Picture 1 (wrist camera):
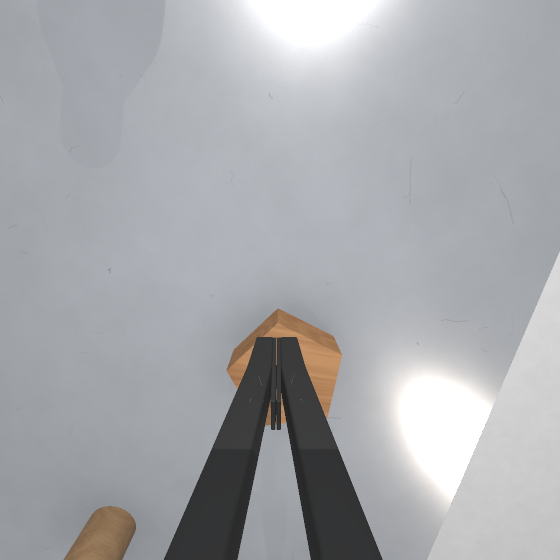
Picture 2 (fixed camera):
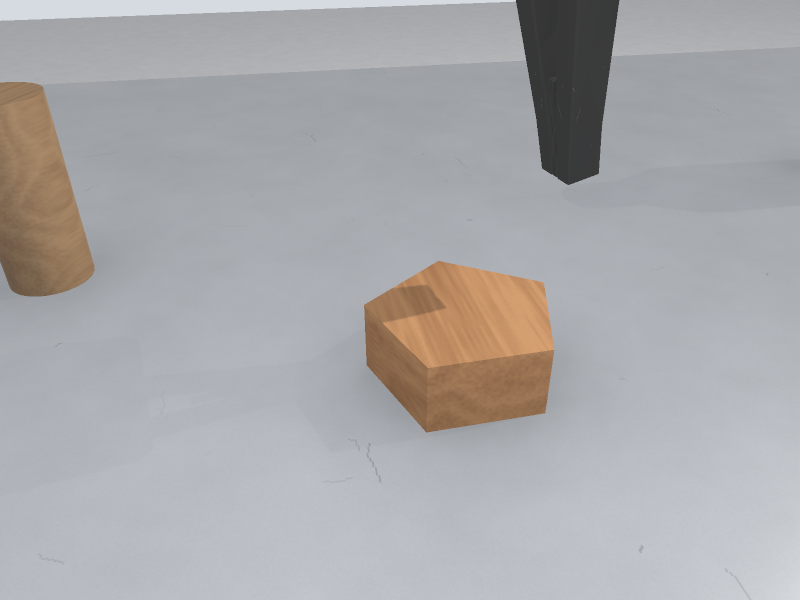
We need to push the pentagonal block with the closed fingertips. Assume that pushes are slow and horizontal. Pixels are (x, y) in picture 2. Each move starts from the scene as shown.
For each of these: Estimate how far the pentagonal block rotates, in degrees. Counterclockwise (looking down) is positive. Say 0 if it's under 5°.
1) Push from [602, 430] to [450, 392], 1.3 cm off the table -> -21
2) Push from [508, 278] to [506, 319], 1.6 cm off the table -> -23
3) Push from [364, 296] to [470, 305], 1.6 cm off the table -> -32
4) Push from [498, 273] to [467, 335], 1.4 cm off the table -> 0
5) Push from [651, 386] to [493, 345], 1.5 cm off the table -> 0
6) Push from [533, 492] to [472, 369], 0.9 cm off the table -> 0
